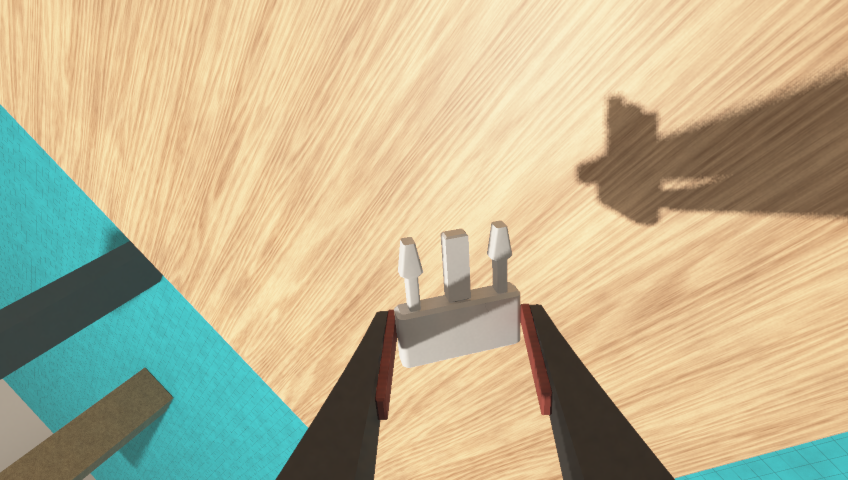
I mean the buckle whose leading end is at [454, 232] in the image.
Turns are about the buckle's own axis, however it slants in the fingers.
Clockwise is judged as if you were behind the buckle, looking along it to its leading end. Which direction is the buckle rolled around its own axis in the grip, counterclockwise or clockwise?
clockwise

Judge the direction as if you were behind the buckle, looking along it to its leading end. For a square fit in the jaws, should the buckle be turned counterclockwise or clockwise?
counterclockwise
